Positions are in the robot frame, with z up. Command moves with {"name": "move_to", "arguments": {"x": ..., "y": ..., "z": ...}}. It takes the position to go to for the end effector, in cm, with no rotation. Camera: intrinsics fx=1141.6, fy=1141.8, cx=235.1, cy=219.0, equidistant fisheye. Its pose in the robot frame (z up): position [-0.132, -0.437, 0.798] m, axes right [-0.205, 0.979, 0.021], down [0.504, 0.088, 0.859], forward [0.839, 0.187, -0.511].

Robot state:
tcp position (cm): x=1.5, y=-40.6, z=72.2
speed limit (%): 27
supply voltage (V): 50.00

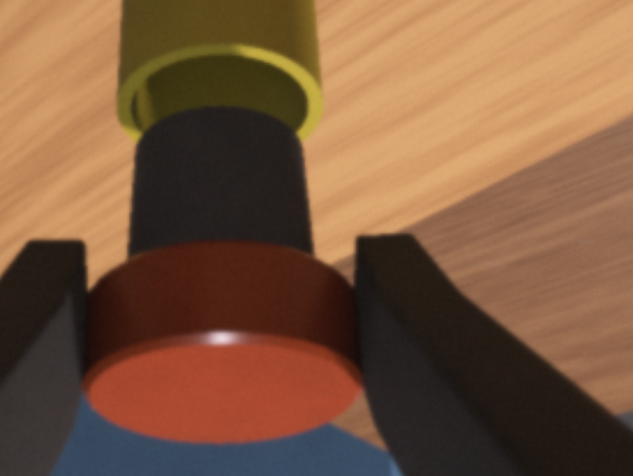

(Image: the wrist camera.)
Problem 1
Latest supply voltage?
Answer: 50.00 V
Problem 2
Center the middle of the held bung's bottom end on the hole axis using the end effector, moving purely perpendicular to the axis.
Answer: {"name": "move_to", "arguments": {"x": 1.5, "y": -40.6, "z": 72.2}}
